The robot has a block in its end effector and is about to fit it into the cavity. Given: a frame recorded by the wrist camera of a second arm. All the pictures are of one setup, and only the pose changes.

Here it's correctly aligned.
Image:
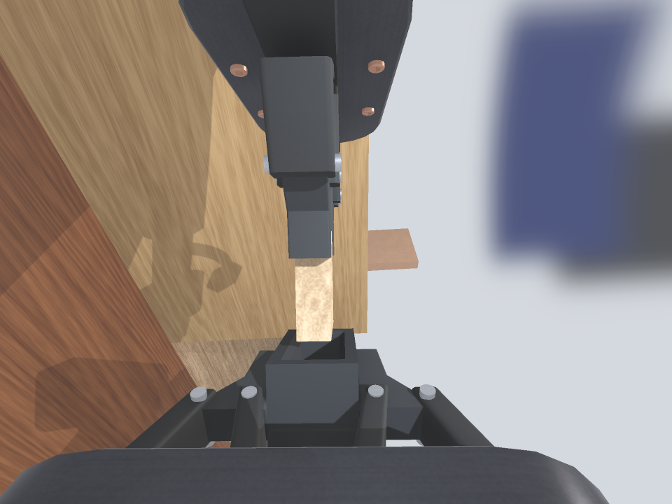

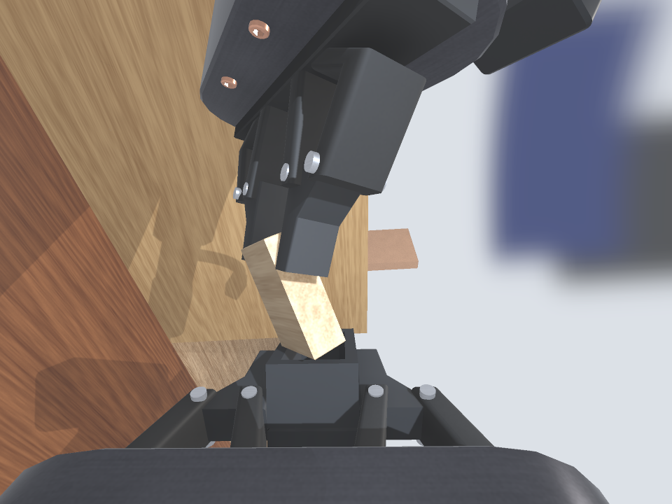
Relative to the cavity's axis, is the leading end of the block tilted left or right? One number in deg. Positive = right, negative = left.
21
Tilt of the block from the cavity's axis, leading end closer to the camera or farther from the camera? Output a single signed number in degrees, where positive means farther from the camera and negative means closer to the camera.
4
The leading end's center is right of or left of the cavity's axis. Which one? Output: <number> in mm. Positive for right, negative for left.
-2.0
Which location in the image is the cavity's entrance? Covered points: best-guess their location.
(317, 343)
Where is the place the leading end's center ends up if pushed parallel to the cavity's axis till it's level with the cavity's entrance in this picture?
(311, 354)
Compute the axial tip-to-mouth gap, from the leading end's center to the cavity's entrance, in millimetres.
3.3 mm

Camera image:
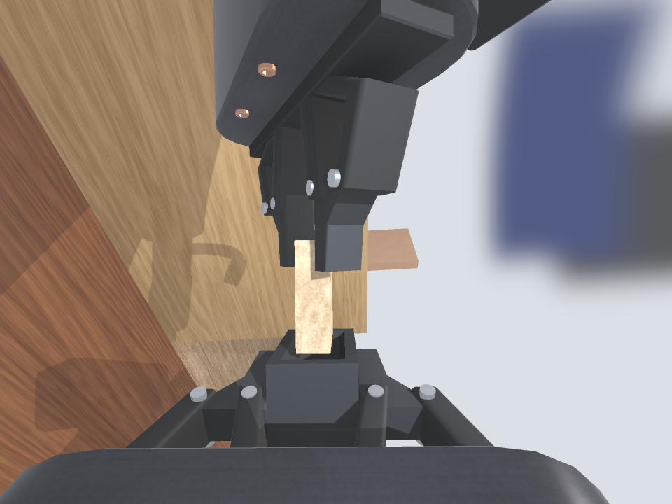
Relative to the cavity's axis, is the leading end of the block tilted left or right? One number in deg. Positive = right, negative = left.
0
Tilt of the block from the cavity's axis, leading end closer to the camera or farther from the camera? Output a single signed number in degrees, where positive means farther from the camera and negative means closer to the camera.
0
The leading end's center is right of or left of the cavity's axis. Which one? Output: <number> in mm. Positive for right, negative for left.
-0.3
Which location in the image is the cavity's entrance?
(317, 343)
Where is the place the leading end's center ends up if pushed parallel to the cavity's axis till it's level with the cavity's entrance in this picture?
(316, 343)
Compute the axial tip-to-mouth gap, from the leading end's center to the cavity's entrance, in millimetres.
0.2 mm

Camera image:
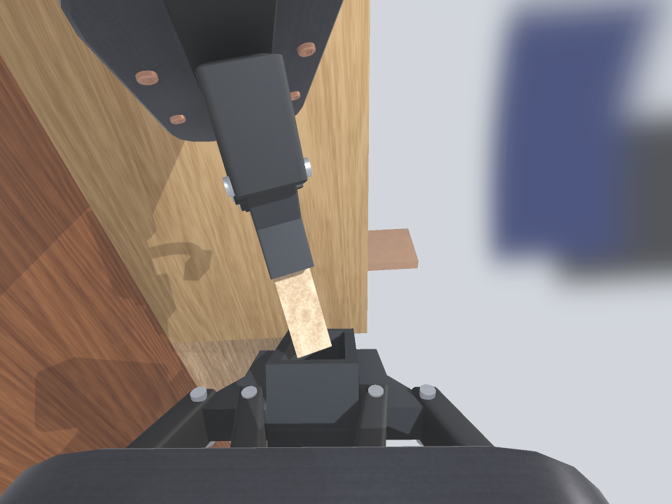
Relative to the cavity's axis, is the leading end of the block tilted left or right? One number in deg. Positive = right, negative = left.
15
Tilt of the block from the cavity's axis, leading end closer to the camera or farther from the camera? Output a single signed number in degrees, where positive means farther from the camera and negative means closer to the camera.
6
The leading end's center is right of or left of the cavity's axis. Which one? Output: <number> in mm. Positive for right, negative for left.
-2.9
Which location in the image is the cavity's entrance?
(317, 343)
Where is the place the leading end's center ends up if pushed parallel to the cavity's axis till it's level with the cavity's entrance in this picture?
(308, 347)
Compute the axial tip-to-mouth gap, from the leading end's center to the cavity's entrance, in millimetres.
2.9 mm

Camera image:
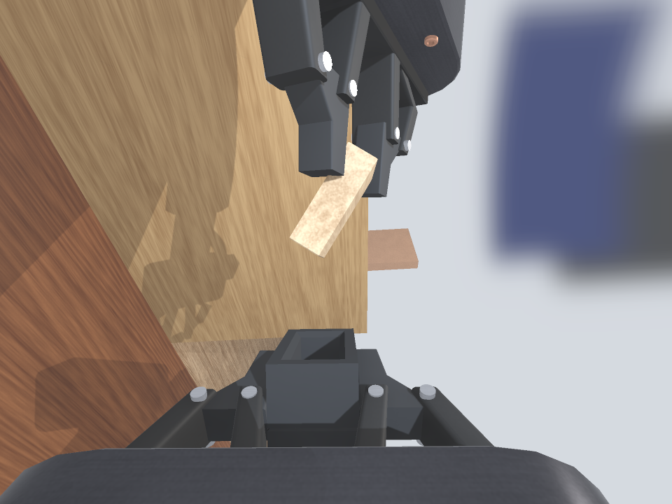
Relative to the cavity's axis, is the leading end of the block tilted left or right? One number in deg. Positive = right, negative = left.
-32
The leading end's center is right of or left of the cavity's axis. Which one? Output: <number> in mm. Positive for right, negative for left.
-2.5
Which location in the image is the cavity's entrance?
(317, 343)
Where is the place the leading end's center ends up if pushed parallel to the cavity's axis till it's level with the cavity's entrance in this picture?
(310, 343)
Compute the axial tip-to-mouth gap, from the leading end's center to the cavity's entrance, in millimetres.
33.3 mm

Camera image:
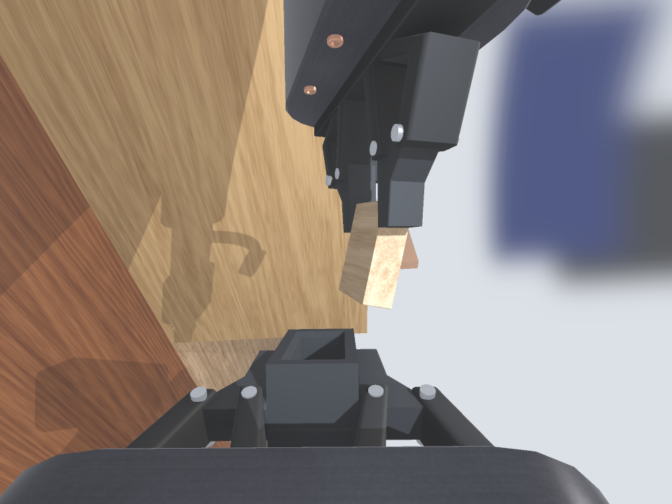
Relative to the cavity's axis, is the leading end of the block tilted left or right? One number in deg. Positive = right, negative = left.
-13
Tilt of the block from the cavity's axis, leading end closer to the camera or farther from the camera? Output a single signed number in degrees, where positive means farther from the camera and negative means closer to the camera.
1
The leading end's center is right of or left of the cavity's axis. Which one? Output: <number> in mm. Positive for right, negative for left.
16.9
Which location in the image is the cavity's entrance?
(317, 343)
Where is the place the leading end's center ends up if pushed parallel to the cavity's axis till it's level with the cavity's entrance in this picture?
(363, 336)
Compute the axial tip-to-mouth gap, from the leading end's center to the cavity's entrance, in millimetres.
14.2 mm
